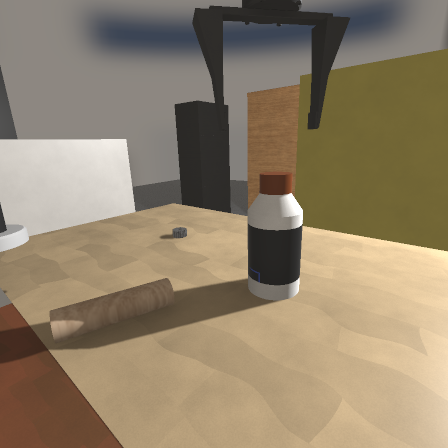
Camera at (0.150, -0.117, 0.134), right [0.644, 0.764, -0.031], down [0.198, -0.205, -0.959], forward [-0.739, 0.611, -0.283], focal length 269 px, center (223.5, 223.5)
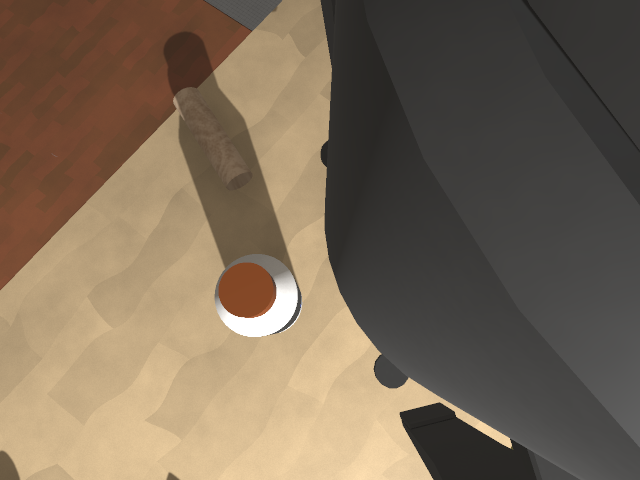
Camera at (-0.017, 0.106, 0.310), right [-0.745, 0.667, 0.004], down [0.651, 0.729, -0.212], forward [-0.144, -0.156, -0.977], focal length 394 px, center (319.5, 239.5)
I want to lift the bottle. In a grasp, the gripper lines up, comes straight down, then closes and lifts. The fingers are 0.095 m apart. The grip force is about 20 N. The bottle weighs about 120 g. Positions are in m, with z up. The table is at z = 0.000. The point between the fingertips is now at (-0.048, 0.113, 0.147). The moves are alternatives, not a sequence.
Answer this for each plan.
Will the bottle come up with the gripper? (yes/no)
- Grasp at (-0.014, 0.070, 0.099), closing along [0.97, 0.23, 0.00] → yes
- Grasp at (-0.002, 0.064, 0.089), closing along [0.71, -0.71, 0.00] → yes
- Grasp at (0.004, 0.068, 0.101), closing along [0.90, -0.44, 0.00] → yes
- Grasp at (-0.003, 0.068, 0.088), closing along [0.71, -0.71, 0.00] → yes
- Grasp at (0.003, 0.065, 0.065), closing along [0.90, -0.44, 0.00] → yes
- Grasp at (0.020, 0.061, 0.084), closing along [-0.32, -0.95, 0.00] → no
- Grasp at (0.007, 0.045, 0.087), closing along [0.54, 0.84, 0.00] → no
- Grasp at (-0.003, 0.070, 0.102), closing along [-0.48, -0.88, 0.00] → yes
